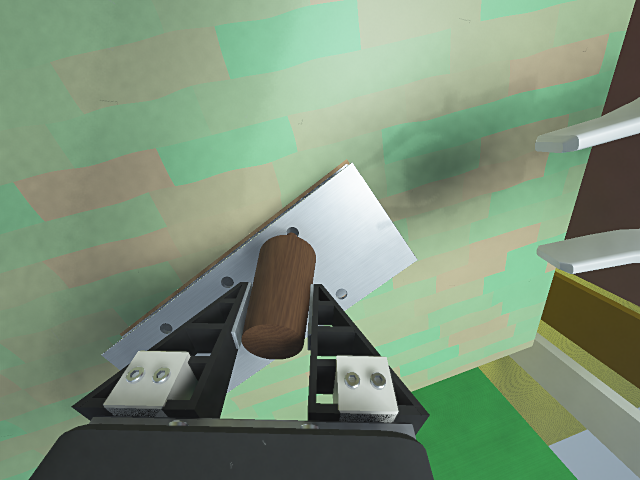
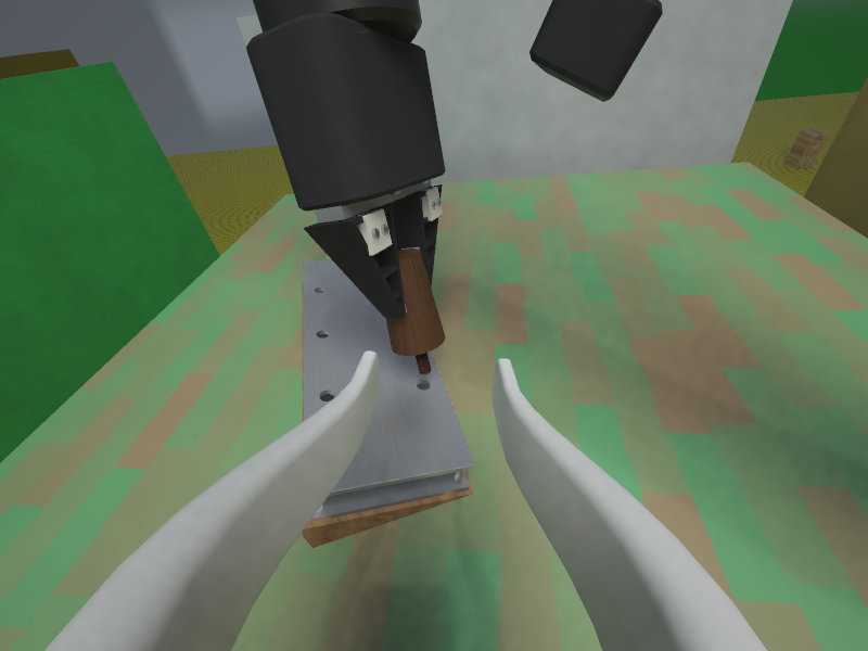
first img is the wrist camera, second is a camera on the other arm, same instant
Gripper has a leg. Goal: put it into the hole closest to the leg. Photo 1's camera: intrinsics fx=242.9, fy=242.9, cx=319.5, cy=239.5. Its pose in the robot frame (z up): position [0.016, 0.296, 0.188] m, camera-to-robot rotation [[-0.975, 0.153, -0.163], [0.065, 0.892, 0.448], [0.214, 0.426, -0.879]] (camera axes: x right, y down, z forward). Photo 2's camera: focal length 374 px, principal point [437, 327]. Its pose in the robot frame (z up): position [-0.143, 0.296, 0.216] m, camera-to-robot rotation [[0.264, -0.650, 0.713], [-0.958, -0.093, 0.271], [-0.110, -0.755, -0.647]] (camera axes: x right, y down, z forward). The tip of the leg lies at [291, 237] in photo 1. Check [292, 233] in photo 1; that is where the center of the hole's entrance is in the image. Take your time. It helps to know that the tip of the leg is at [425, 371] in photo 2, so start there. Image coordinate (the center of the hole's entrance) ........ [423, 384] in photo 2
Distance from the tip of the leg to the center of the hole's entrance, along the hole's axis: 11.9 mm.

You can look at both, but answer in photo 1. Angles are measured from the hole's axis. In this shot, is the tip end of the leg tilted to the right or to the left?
It's tilted to the right.
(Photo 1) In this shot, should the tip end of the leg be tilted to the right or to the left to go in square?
It should be tilted to the left.
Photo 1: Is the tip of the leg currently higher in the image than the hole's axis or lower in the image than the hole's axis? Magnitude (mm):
0.0 mm
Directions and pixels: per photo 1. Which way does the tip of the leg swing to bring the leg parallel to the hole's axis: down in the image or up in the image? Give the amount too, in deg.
down, 21°
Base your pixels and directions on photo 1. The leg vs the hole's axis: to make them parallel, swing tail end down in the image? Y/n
no
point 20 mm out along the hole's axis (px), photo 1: [291, 240]
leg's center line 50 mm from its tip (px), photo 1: [281, 293]
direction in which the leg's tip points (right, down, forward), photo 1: [0.00, -0.58, 0.82]
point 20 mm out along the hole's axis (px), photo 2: [426, 362]
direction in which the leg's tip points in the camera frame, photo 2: [0.19, 0.89, 0.42]
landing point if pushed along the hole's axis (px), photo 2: [423, 384]
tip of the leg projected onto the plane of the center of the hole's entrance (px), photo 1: [292, 233]
